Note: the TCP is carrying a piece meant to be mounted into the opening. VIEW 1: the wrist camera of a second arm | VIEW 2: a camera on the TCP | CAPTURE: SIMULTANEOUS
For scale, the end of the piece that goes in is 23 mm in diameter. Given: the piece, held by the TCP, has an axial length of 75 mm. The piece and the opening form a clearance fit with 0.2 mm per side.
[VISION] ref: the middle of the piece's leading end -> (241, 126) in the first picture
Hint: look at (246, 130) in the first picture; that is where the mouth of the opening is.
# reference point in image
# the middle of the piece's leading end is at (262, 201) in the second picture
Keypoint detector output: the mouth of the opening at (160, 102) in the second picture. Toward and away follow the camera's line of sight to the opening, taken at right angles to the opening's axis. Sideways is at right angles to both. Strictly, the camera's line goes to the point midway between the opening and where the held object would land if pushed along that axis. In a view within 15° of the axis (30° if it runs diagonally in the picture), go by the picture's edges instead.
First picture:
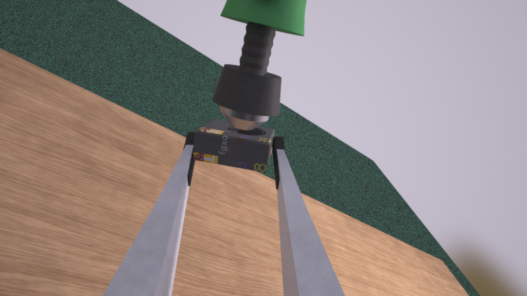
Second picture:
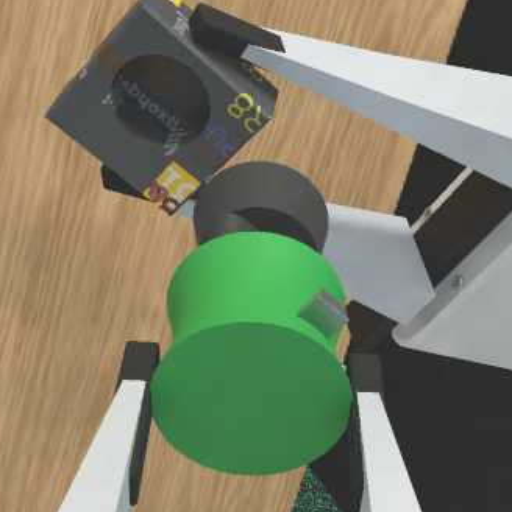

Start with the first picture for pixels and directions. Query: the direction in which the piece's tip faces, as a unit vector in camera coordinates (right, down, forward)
[-0.22, 0.92, 0.32]
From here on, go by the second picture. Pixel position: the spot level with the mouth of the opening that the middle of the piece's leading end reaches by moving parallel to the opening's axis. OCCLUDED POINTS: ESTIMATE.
(266, 184)
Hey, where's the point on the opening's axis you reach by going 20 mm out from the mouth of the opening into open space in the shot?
(143, 142)
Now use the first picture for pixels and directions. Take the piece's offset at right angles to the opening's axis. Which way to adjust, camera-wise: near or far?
Far.
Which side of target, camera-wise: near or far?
Near.
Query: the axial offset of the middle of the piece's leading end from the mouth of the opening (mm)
8.6 mm
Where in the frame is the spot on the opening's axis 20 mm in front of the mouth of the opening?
(250, 95)
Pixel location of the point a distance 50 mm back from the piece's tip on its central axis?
(265, 13)
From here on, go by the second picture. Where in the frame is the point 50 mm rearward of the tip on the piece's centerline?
(256, 323)
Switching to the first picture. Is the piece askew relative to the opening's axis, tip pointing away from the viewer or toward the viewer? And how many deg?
away, 3°
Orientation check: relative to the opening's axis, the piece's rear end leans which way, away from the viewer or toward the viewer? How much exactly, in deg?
toward, 3°
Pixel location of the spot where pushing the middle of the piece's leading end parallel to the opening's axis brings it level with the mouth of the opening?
(239, 143)
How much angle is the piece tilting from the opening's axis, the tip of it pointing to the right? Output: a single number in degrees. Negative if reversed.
-4
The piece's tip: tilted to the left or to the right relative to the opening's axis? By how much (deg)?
left, 4°
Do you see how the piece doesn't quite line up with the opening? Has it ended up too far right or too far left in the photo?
It's ended up too far left.
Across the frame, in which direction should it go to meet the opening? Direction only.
right
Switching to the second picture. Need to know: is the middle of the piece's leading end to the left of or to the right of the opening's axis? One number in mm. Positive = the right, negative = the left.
+29.6
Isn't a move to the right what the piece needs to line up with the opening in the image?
No
